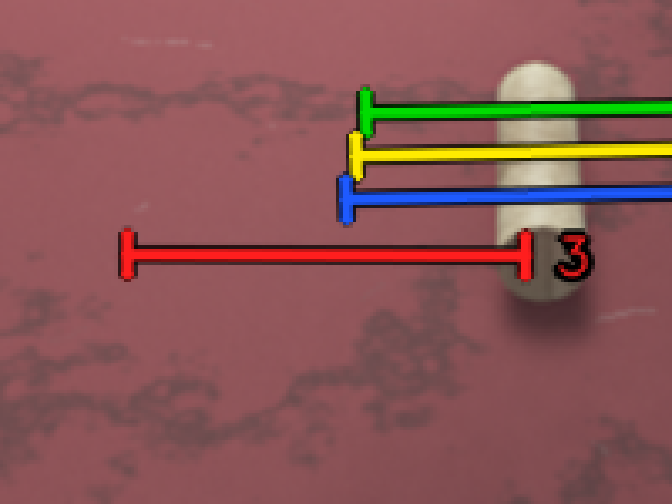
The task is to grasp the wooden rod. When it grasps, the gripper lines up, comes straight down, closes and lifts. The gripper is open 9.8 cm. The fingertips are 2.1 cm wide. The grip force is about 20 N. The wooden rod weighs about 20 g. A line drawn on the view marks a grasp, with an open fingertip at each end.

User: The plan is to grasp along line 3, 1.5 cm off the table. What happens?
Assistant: A finger hits the wooden rod on the way in.
